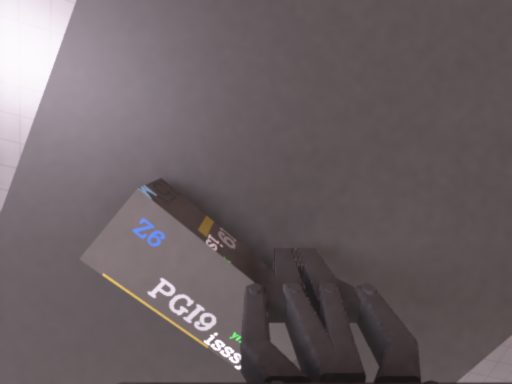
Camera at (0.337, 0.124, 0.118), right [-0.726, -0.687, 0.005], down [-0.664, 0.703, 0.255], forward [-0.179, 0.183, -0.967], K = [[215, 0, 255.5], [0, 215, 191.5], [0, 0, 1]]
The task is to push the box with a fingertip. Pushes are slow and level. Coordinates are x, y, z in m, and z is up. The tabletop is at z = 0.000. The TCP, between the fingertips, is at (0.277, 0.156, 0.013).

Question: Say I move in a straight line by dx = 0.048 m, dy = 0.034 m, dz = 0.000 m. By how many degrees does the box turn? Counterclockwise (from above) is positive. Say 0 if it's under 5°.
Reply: 18
